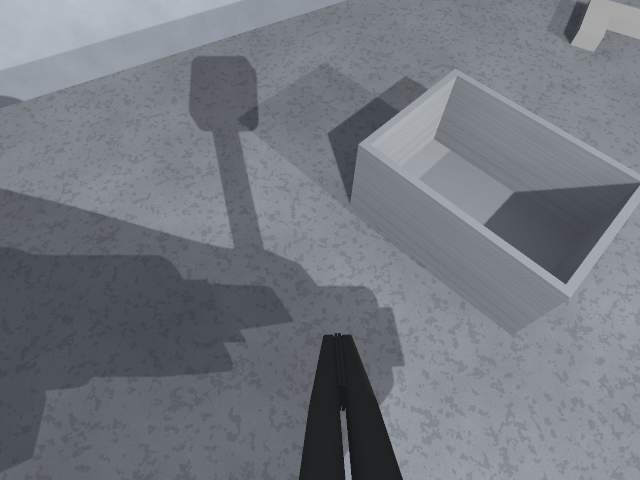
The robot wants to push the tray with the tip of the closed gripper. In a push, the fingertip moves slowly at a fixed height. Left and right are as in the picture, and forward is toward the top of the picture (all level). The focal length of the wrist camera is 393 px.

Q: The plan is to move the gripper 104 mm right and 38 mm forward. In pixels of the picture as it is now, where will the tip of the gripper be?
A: [547, 266]

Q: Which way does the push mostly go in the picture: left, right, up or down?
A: right

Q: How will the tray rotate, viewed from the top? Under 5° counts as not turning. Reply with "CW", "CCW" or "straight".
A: CCW

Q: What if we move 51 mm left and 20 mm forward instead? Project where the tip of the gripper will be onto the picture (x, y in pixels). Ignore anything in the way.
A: [225, 301]
